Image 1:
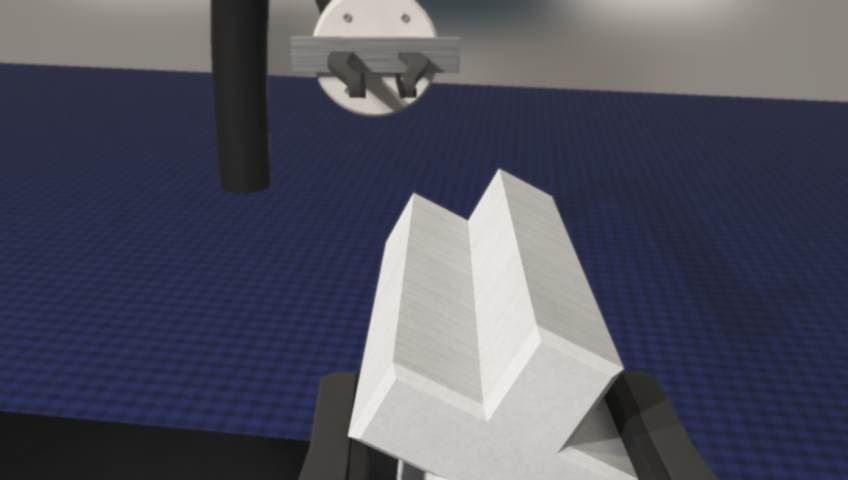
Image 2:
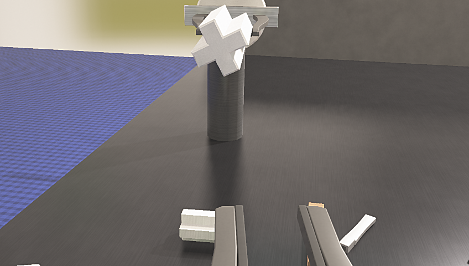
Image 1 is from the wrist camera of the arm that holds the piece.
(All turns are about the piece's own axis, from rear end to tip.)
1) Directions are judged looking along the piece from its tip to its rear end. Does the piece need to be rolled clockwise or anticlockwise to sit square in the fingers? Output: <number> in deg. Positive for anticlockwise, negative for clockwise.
-27

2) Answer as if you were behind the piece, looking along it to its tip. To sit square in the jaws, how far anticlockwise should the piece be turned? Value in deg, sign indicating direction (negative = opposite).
+27

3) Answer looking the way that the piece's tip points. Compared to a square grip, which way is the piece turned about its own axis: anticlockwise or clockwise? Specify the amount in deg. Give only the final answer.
clockwise, 27°
